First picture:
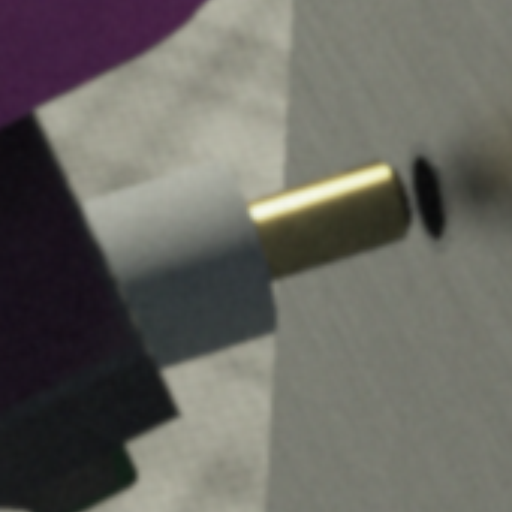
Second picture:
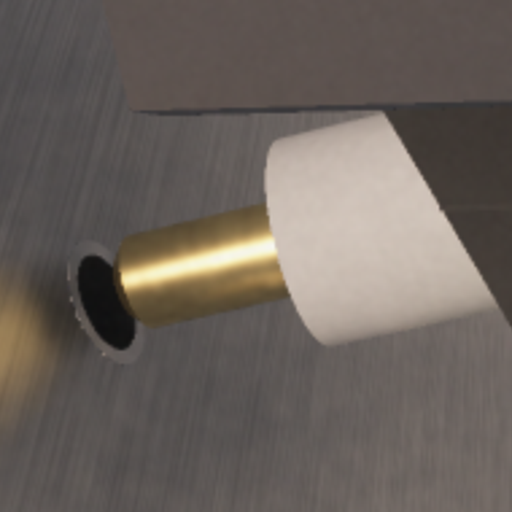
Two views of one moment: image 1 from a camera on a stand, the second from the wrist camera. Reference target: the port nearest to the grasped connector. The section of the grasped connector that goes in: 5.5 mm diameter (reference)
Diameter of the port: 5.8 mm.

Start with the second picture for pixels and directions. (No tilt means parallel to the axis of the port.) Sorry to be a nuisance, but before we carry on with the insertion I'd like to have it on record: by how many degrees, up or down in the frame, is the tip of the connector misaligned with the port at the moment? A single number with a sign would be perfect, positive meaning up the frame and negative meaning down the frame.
+5.6°

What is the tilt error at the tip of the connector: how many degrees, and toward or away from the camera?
4.6° toward the camera

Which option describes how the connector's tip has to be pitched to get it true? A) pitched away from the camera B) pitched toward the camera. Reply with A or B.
A
